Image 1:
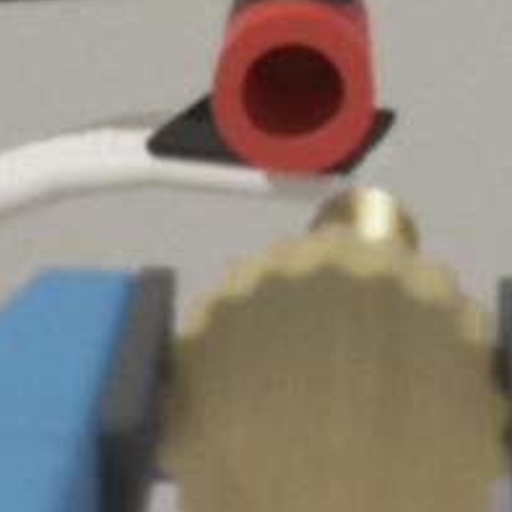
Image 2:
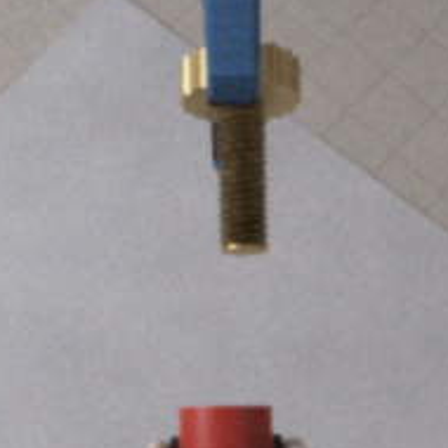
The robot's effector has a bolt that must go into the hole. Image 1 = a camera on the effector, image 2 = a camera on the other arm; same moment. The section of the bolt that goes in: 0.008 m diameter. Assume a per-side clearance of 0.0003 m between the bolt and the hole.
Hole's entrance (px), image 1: (293, 94)
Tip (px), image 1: (363, 240)
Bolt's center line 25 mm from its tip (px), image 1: (337, 395)
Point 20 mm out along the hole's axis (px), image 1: (287, 170)
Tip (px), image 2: (244, 251)
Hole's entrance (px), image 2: (225, 407)
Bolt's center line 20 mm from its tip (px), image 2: (241, 127)
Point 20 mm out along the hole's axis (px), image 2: (222, 272)
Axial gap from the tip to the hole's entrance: 24 mm
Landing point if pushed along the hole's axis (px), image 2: (248, 407)
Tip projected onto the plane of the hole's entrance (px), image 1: (358, 136)
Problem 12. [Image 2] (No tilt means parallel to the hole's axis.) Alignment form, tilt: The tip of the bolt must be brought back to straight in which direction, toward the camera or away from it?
The tip must be brought back 4° toward the camera.
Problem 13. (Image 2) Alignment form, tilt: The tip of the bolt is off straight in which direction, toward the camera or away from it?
The tip is off straight by 4° away from the camera.
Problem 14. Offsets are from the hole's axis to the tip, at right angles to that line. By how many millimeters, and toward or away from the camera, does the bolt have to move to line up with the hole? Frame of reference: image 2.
5 mm toward the camera.
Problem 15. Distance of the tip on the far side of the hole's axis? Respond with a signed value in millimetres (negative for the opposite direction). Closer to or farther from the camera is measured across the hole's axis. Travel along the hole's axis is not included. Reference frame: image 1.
4
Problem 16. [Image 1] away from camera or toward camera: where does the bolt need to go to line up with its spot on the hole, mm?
toward camera, 4 mm
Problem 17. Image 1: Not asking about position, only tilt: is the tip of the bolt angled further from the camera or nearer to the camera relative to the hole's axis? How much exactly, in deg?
0°
